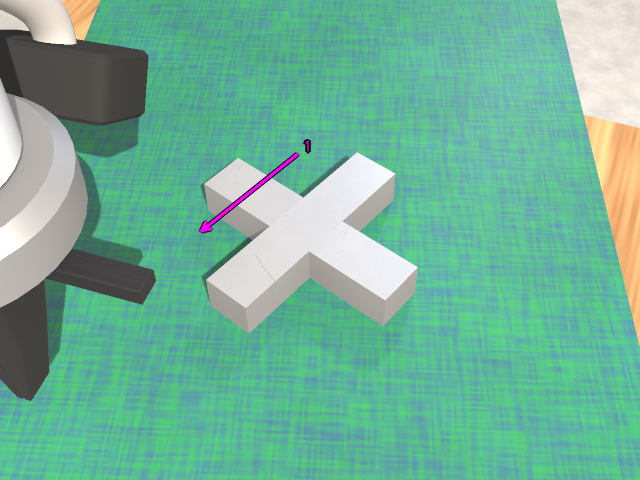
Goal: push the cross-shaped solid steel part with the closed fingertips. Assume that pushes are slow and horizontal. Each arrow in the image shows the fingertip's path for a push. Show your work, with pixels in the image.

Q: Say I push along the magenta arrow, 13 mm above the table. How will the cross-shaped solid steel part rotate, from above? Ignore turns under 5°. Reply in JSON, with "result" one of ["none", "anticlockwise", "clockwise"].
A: Center of mass: (306, 237)
Path: (296, 154) to (201, 230)
Looking along the push, its line passes 38 mm right of the center of mass.
Pushing on the right turns it counterclockwise.
Answer: {"result": "anticlockwise"}
